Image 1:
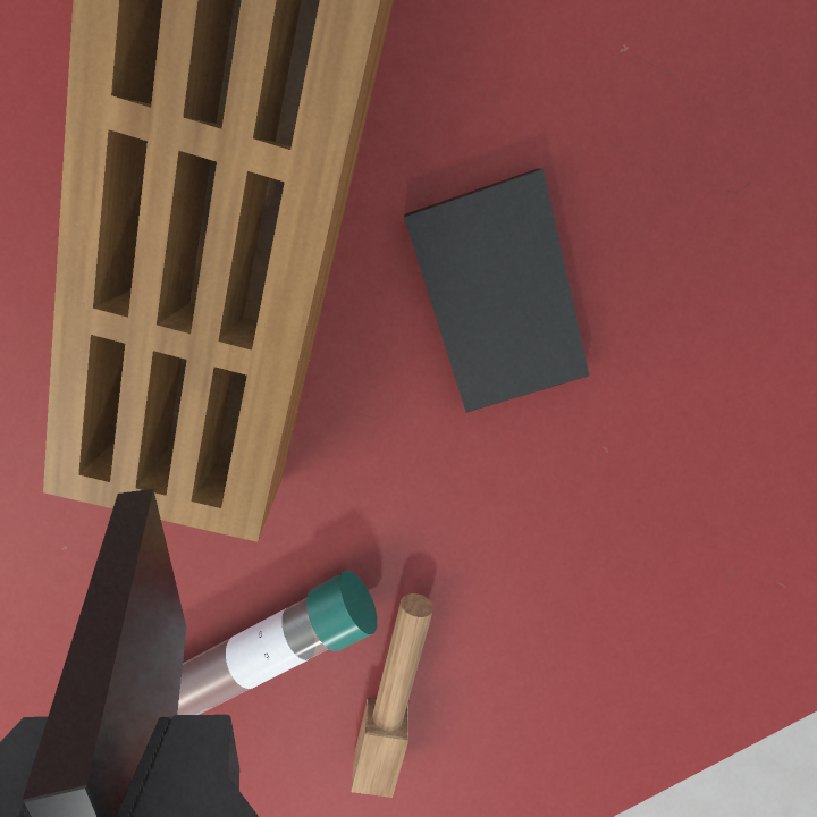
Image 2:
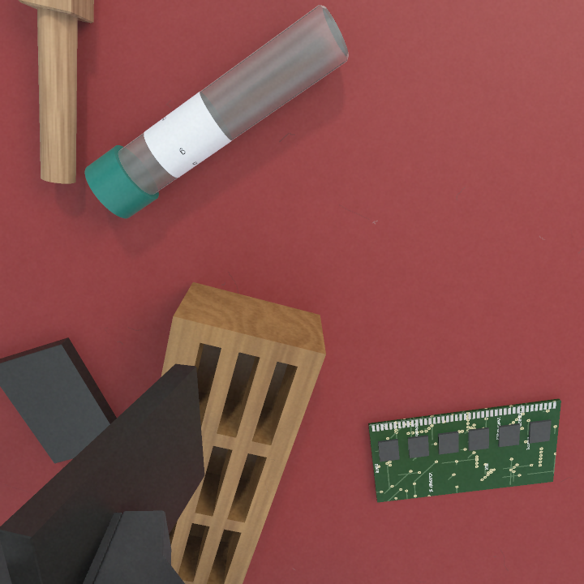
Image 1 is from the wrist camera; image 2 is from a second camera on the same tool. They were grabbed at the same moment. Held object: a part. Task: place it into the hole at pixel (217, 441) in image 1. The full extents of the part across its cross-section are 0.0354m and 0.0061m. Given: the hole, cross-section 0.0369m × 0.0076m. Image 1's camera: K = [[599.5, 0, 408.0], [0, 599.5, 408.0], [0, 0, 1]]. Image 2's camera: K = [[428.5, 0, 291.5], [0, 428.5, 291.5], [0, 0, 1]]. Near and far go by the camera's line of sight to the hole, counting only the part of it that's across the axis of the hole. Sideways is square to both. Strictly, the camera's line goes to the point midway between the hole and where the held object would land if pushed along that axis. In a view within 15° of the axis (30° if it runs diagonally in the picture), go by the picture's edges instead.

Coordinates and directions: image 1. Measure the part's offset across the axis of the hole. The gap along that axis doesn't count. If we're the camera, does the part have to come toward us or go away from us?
toward us
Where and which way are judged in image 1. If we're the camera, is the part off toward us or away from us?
away from us
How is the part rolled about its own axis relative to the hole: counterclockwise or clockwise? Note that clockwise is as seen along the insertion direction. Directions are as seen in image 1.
Counterclockwise
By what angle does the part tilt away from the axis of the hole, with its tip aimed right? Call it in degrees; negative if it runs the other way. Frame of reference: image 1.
-14
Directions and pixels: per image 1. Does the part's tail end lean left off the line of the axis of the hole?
No
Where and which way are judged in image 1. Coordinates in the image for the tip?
(154, 564)
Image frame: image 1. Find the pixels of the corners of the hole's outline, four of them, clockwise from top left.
(213, 366), (247, 375), (221, 508), (191, 501)
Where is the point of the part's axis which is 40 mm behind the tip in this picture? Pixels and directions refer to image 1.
(119, 756)
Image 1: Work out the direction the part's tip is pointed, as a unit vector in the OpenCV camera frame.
[-0.24, -0.45, 0.86]
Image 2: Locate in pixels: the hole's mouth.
(200, 388)
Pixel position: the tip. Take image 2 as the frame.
(191, 421)
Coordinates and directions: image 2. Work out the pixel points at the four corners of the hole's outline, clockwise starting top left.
(199, 342), (221, 347), (200, 430), (180, 425)
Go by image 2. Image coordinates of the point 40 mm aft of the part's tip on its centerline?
(98, 539)
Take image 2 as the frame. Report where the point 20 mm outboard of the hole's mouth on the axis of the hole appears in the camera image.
(188, 425)
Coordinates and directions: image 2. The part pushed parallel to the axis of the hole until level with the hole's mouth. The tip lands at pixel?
(210, 360)
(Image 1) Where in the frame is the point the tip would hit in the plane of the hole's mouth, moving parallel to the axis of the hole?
(205, 483)
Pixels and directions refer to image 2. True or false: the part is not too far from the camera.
True
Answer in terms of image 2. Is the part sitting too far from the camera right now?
No
